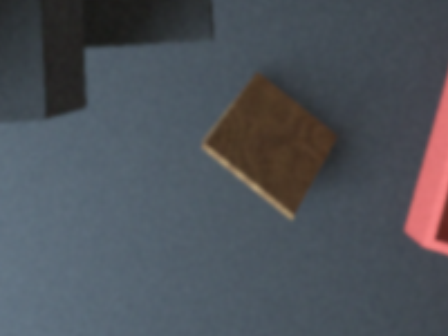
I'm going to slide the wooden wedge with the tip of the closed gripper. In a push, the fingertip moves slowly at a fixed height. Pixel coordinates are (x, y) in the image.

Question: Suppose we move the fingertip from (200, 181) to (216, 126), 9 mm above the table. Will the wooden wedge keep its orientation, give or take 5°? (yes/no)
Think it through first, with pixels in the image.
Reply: In the image, it goes mostly up.
The center of mass is at (264, 150).
The push's line passes left of the center of mass.
Pushing up, left of the center of mass, turns it clockwise.
Answer: no
